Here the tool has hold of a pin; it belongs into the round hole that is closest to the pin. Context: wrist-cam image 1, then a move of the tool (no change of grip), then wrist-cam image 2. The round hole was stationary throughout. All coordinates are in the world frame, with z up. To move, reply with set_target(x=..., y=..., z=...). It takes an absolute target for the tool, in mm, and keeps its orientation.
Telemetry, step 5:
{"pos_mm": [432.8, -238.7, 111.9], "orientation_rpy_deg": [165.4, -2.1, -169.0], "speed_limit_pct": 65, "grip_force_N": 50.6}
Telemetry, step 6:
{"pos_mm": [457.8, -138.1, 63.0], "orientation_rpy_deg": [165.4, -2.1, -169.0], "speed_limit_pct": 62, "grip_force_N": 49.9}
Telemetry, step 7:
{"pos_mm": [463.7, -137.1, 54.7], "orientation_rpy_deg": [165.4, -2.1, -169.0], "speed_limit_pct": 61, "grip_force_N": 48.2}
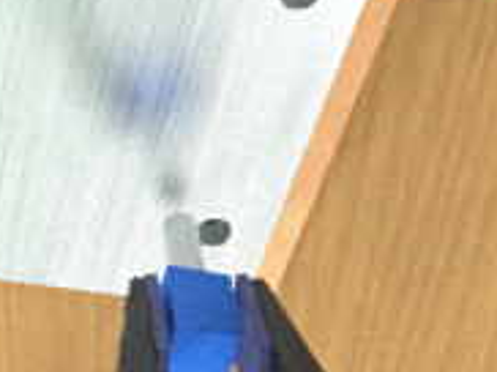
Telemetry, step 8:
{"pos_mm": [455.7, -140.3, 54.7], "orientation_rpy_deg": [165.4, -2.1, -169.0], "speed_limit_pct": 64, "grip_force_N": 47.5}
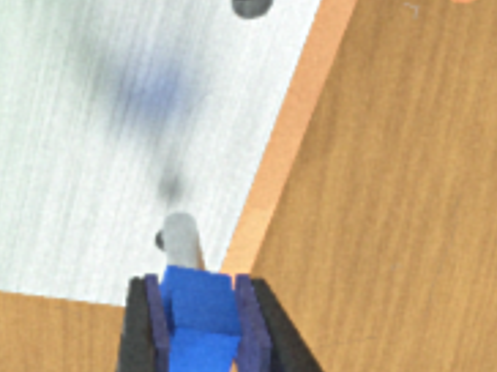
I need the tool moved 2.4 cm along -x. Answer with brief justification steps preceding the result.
Now at [455.7, -140.3, 54.7]
Move by [-24.0, 0.0, 0.0]
x: 455.7 - 24.0 = 431.7
y: -140.3 + 0.0 = -140.3
z: 54.7 + 0.0 = 54.7
=> set_target(x=431.7, y=-140.3, z=54.7)
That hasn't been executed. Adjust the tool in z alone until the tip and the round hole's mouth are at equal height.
set_target(x=455.7, y=-140.3, z=49.2)
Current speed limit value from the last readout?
64%
